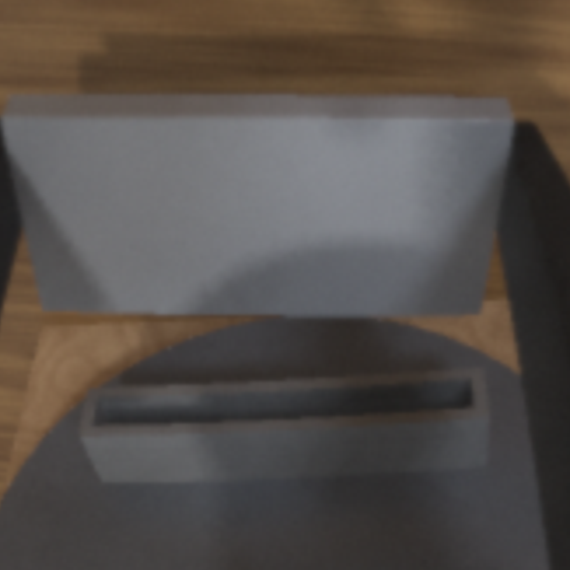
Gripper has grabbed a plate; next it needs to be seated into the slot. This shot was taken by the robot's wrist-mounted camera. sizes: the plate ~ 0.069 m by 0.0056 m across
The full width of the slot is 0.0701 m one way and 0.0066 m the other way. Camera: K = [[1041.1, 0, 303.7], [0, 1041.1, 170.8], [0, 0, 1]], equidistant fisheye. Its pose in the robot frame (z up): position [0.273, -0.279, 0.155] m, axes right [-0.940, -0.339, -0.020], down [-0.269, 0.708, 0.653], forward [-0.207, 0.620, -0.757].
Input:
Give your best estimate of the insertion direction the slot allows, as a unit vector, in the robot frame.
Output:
[-0.45, 0.90, 0.00]

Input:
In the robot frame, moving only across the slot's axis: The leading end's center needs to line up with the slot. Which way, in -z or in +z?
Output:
-z

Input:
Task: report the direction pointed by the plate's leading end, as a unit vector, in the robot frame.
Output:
[-0.33, 0.94, 0.03]

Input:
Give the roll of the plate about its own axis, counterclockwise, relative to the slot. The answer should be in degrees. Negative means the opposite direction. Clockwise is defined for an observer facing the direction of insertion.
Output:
1

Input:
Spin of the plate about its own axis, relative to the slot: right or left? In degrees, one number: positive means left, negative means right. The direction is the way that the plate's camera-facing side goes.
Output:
-1

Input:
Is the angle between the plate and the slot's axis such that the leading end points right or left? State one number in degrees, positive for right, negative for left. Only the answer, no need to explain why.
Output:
-7

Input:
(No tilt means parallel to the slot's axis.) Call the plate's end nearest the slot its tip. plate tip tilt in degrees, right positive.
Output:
-7

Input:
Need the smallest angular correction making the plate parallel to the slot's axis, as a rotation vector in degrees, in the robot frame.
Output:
[-2, -1, 7]

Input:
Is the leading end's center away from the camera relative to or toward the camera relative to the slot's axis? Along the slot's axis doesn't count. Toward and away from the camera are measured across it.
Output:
Toward

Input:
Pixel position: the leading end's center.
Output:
(260, 303)

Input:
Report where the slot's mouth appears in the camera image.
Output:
(279, 405)

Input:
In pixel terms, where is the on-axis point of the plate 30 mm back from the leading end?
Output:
(256, 152)

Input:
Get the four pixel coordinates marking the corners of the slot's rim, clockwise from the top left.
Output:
(97, 397), (471, 378), (474, 407), (92, 425)

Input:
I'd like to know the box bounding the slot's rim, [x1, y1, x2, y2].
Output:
[92, 378, 474, 425]

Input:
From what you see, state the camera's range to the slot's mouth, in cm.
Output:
19.0 cm

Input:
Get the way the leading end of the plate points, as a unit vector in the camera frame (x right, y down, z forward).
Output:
[-0.01, 0.78, 0.63]

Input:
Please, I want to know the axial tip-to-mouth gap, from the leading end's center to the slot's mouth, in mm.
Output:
31 mm

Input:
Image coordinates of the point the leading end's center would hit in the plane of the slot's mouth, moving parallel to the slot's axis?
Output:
(285, 418)
